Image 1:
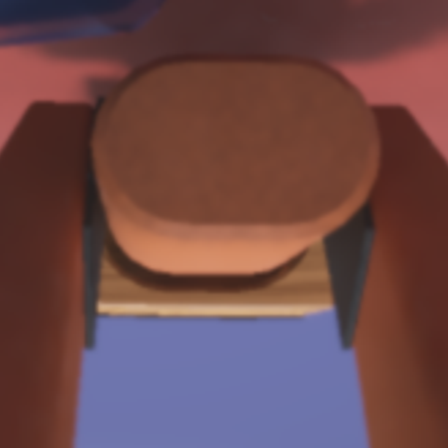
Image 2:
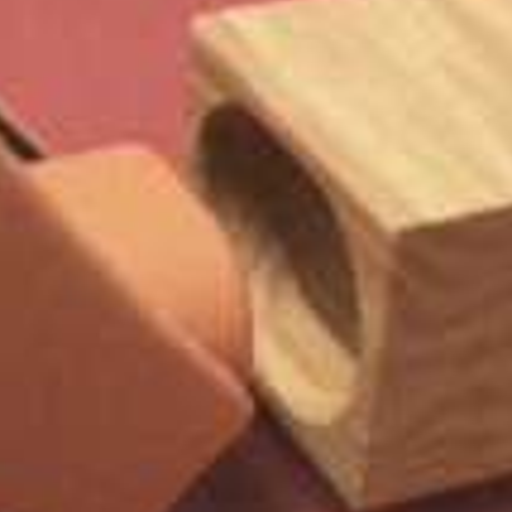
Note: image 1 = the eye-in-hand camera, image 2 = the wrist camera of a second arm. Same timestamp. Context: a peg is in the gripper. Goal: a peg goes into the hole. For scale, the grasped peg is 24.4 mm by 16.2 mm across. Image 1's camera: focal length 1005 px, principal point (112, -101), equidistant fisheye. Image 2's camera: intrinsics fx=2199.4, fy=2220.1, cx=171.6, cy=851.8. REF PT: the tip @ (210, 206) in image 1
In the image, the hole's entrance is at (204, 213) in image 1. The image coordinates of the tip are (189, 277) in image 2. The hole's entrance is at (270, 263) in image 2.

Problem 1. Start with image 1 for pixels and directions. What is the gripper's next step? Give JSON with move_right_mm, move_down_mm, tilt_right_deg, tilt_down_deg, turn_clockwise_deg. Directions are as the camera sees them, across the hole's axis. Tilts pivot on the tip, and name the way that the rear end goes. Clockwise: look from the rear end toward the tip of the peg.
{"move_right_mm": -0.3, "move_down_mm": -0.1, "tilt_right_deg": 0, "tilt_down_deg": 0, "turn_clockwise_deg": 0}
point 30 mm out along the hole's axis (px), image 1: (221, 173)
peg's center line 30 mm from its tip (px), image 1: (231, 159)
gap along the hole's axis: 7 mm
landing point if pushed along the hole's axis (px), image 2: (269, 259)
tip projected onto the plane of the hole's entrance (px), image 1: (207, 214)
